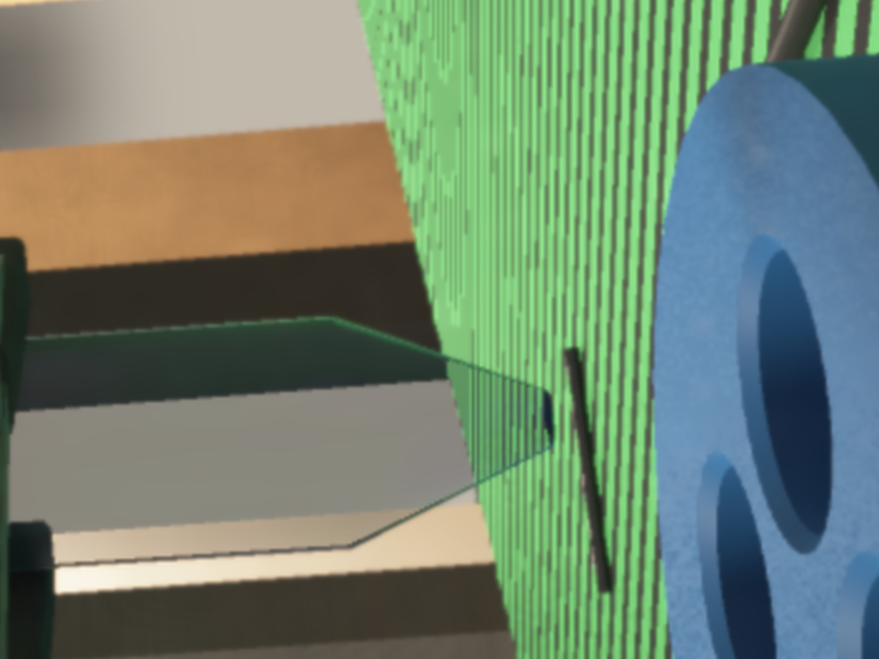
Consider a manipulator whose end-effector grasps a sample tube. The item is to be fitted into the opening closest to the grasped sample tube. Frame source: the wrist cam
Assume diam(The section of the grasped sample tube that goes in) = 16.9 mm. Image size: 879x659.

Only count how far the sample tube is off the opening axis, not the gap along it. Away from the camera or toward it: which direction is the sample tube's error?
Toward the camera.
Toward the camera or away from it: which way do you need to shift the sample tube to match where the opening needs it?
Away
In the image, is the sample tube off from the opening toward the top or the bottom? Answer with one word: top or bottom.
bottom
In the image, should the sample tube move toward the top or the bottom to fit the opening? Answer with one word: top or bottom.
top
